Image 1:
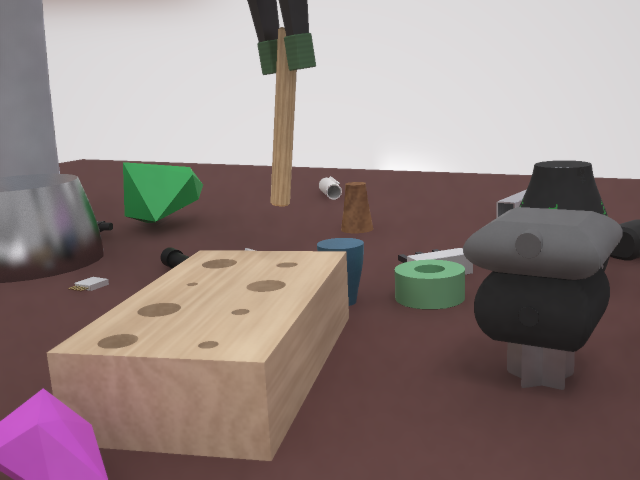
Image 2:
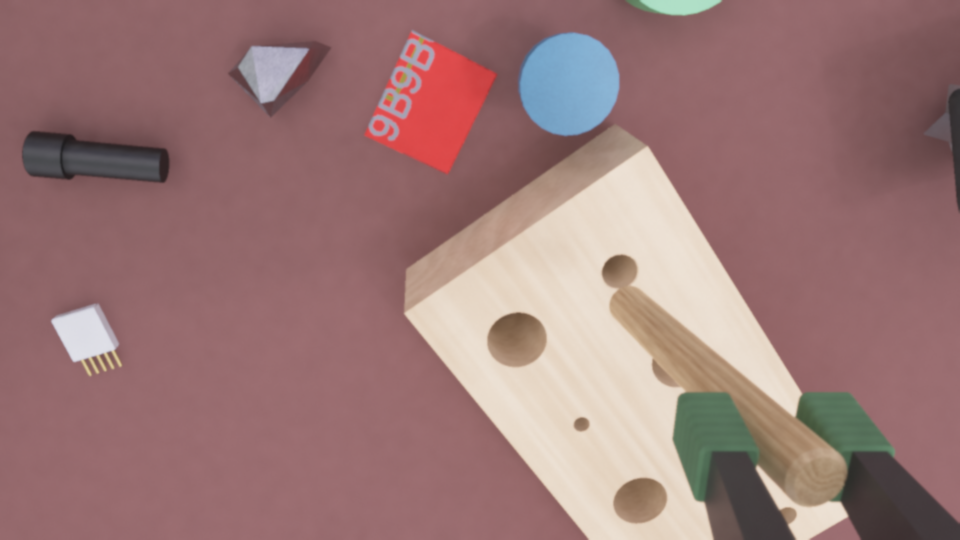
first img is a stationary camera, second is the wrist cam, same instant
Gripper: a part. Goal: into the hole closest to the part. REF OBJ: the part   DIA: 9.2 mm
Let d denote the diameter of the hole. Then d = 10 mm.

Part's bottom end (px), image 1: (280, 204)
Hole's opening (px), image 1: (287, 264)
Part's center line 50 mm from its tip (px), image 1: (285, 96)
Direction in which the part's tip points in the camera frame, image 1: [-0.06, 0.97, 0.25]
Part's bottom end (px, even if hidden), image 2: (626, 303)
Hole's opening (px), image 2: (619, 271)
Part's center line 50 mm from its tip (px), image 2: (721, 390)
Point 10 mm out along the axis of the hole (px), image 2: (629, 285)
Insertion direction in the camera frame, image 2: [-0.07, -0.34, 0.94]
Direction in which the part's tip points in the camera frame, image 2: [-0.15, -0.26, 0.95]
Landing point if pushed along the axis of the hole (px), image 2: (600, 263)
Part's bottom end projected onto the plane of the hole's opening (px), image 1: (283, 261)
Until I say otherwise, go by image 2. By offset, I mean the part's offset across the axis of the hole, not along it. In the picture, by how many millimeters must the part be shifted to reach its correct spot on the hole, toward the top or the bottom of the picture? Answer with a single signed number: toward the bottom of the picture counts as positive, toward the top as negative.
+2.5 mm
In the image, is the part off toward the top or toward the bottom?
Top
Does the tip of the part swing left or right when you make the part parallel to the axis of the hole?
Right
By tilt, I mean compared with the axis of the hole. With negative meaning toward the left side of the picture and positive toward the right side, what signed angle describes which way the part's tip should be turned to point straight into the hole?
+4°
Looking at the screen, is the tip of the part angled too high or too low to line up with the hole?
Too low
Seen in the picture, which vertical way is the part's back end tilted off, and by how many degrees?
Up, 5°
